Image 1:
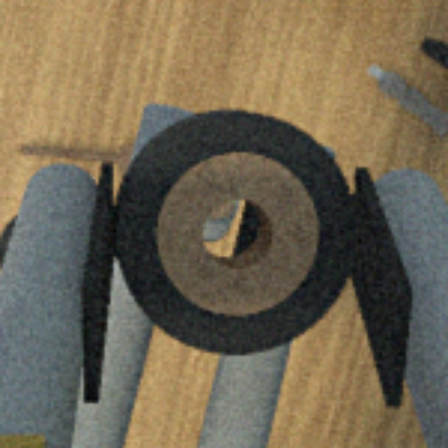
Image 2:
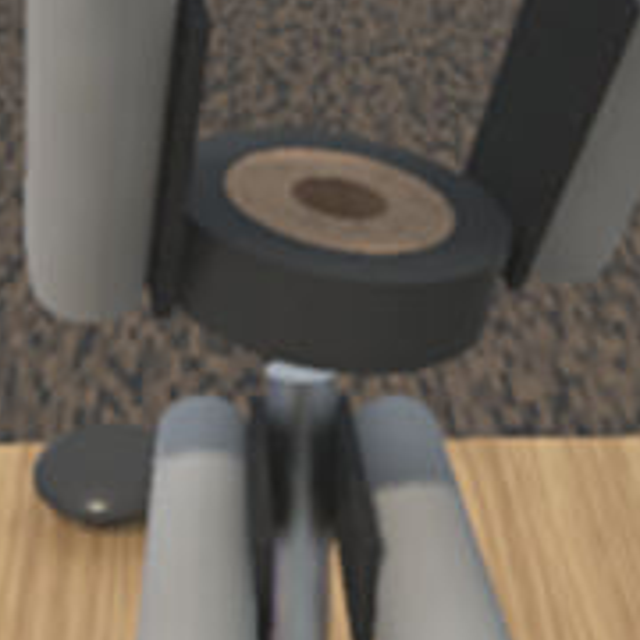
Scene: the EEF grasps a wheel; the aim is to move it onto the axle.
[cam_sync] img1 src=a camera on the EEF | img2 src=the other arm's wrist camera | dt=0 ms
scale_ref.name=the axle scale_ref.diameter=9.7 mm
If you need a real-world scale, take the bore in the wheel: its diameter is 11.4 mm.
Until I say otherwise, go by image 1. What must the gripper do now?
Tilt the wheel's back end 4.8° left and 16.2° up in the image, pivoting on its leading end. Move the wheel 4 mm right and 18 mm up in the image. Then guide it straight on.

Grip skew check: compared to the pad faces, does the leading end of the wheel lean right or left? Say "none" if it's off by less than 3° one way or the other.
left
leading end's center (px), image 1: (227, 224)
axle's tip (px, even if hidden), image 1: (239, 141)
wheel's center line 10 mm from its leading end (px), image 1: (236, 232)
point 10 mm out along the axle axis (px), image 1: (243, 129)
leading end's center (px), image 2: (320, 288)
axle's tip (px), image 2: (301, 370)
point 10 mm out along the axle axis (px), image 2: (302, 298)
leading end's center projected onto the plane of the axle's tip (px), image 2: (317, 415)
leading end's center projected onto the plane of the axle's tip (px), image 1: (220, 237)

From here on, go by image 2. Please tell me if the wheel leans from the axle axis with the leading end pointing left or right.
left

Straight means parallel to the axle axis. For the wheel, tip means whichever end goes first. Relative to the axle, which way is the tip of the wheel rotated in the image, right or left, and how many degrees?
Left, 9.5 degrees
